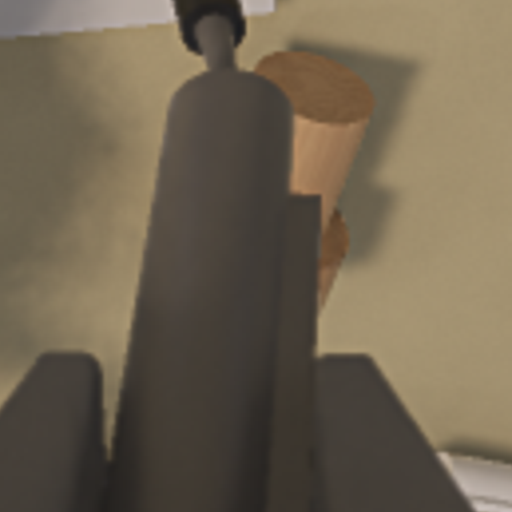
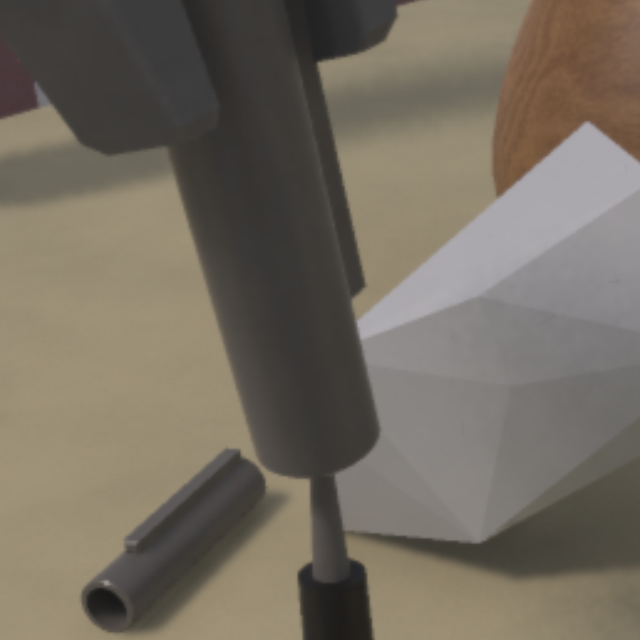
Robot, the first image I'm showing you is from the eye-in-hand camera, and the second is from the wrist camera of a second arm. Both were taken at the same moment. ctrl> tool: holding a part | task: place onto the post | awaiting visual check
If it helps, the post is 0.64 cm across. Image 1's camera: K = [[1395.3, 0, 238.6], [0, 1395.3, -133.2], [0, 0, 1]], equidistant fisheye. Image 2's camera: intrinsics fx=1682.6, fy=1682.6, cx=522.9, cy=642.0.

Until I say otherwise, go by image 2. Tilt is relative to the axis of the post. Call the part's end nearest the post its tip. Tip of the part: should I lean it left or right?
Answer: Left.

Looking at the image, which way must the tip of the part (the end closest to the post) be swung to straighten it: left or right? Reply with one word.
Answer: left

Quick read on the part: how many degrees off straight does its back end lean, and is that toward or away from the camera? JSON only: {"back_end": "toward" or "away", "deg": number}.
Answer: {"back_end": "toward", "deg": 11}
